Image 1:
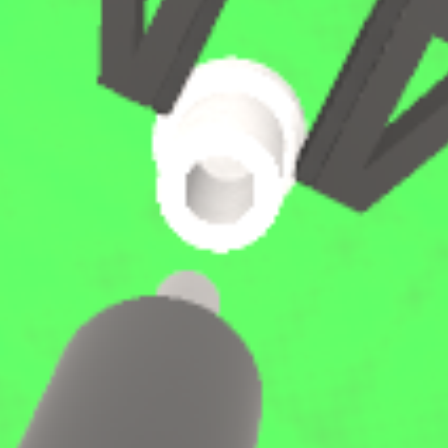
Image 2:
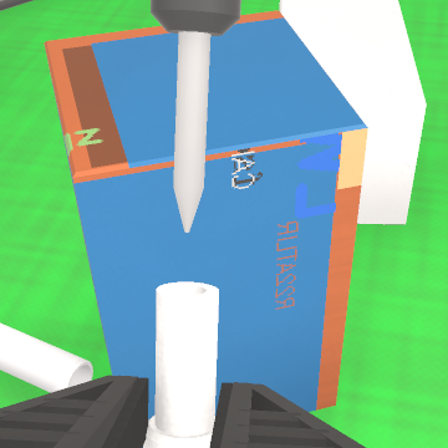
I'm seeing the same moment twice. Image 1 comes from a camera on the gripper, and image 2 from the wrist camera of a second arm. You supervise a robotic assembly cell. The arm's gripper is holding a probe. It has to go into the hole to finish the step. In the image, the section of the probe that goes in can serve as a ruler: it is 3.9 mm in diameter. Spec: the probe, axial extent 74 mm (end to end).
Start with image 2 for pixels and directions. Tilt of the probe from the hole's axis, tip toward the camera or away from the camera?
Toward

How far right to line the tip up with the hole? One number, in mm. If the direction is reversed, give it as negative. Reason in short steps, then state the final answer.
Tip at (186, 232), hole at (187, 290)
Gap along the axis ≈ 6.4 mm
Pushed straight in, it lands at (185, 280)
Its miss has a component of 2.3 px left
Scale that way ≈ 7.82 px/mm
Offset = 2.3 / 7.82 = 0.3 mm
So: 0.3

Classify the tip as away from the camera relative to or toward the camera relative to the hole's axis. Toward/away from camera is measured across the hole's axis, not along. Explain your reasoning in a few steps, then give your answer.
Tip at (186, 232), hole at (187, 290)
Gap along the axis ≈ 6.4 mm
Pushed straight in, it lands at (185, 280)
Its miss has a component of 9.6 px away from the camera
Scale that way ≈ 2.07 px/mm
Offset = 9.6 / 2.07 = 4.6 mm
So: Away

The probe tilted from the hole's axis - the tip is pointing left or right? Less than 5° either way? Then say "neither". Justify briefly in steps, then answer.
Tip at (186, 232)
20 mm back along its center line: (193, 71)
If it were straight, that would be at (190, 71)
The difference has a component of 2.8 px right
At about 8.19 px/mm, that's 2.8 / 8.19 = 0.3 mm
Its back end leans asin(0.3 / 20) = 1° that way, so its tip points left
So: neither
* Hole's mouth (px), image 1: (219, 190)
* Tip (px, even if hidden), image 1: (194, 280)
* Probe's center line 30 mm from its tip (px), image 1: (151, 417)
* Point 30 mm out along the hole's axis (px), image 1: (199, 290)
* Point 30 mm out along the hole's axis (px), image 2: (193, 39)
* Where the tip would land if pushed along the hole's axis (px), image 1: (199, 259)

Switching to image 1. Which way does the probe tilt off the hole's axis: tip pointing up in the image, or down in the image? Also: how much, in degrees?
Up, 1°
